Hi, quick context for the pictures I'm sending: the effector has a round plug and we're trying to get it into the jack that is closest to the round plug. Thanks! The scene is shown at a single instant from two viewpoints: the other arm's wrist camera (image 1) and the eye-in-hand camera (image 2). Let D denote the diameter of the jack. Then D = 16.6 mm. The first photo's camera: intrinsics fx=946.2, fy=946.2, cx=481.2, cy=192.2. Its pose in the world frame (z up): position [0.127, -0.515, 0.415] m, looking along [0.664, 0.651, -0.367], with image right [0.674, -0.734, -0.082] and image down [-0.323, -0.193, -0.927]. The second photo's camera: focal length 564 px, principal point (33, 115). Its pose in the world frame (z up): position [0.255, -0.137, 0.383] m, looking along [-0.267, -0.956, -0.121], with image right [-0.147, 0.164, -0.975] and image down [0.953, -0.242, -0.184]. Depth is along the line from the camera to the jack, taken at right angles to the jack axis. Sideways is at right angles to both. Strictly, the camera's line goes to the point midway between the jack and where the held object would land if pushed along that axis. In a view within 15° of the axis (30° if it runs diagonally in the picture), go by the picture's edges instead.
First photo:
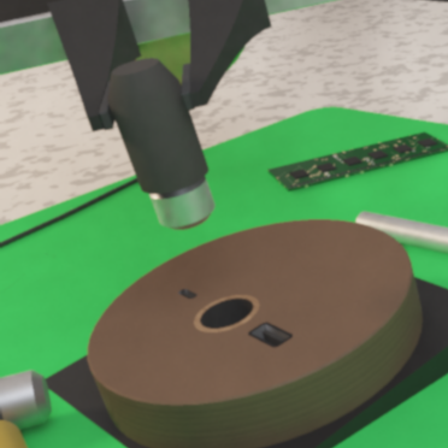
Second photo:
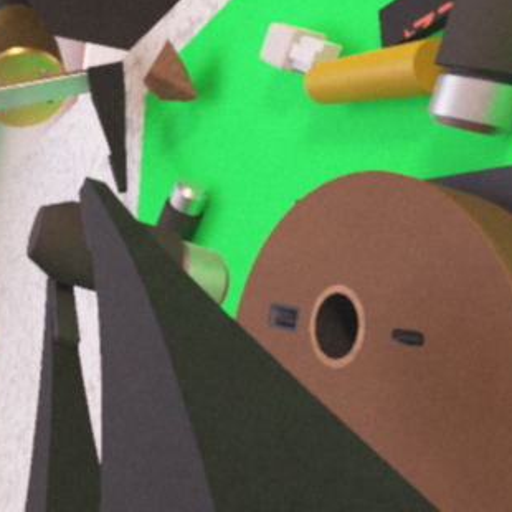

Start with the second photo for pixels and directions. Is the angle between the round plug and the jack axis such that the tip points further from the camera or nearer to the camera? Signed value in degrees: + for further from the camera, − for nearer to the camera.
0.4
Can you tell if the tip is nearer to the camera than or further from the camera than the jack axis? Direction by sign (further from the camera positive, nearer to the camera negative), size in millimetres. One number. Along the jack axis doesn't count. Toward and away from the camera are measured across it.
-0.9
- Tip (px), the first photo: (190, 220)
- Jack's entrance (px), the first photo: (226, 313)
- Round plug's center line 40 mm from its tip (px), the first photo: (145, 94)
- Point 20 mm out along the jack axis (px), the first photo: (208, 257)
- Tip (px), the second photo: (217, 286)
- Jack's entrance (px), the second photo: (335, 325)
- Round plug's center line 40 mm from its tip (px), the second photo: (65, 240)
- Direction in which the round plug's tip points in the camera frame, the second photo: [0.95, 0.30, 0.09]
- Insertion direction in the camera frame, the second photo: [0.95, 0.29, 0.09]
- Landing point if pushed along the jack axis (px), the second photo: (338, 320)
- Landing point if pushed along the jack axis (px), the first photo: (221, 314)
